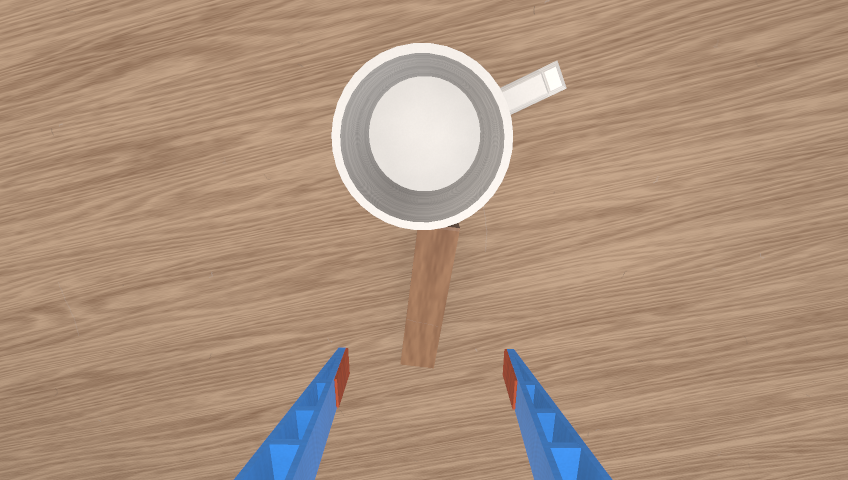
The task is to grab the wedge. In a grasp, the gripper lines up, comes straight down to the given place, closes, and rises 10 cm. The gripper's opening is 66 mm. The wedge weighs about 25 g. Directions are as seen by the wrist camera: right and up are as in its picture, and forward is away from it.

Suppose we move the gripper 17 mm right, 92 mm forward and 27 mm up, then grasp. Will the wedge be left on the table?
No

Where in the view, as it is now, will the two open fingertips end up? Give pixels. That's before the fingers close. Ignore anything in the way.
(401, 276) and (500, 277)

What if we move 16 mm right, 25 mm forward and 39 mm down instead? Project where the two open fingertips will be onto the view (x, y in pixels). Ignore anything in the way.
(390, 424) and (524, 425)

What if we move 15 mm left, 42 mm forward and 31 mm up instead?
(335, 279) and (458, 279)
